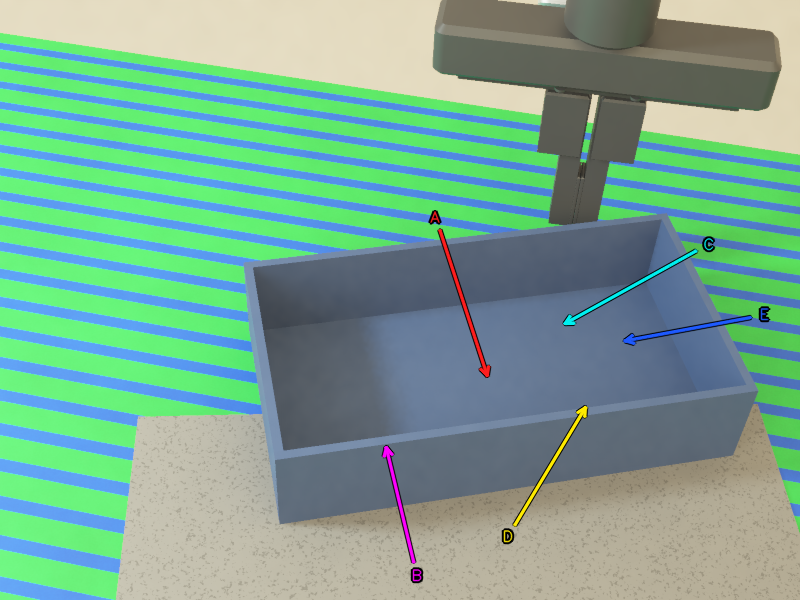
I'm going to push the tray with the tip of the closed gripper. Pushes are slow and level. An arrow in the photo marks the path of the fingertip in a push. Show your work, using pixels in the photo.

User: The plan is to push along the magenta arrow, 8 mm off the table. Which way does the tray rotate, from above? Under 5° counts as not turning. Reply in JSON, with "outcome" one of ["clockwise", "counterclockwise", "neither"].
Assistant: Center of mass: (484, 369)
Path: (413, 561) to (386, 447)
Looking along the push, its line passes 53 mm left of the center of mass.
Pushing on the left turns it clockwise.
Answer: {"outcome": "clockwise"}
